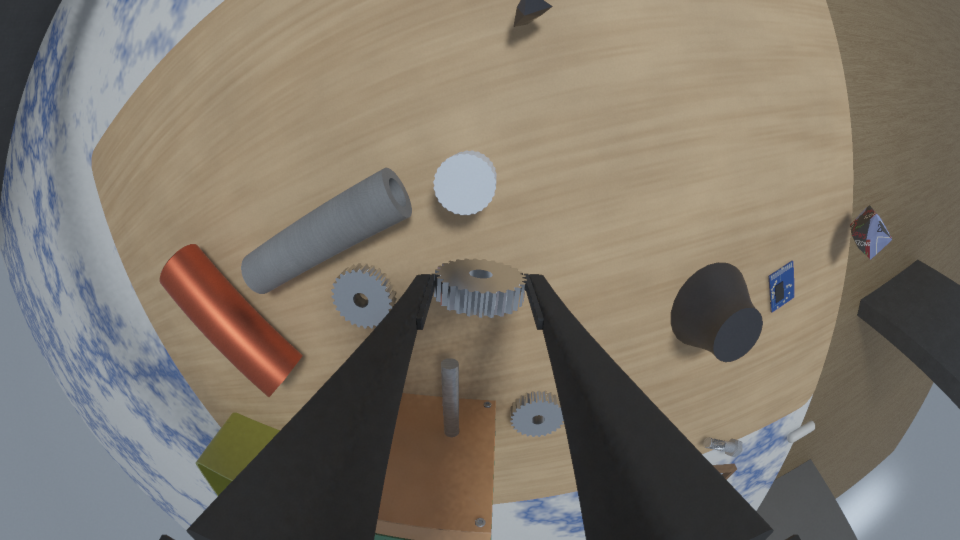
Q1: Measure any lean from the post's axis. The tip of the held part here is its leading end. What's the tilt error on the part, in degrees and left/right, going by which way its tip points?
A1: 3° left

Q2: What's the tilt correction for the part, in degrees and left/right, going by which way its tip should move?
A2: 3° right

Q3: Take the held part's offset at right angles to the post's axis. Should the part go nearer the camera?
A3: No

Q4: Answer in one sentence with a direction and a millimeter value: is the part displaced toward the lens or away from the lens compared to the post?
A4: It is displaced 11.6 mm toward the lens.

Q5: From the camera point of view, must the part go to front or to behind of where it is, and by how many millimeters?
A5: To behind, 11.6 mm

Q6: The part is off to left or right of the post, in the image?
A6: Right

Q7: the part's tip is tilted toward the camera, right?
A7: yes
